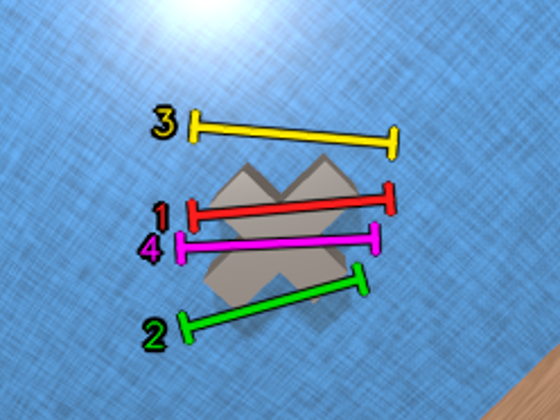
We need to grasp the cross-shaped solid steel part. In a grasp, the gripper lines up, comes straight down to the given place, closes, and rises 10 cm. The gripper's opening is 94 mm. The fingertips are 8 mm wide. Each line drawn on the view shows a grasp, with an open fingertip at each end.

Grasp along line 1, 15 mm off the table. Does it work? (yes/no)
yes
